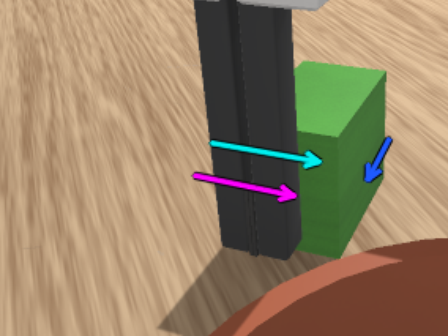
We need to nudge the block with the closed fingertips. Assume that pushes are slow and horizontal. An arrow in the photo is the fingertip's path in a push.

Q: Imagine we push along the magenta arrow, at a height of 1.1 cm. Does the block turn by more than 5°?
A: Yes
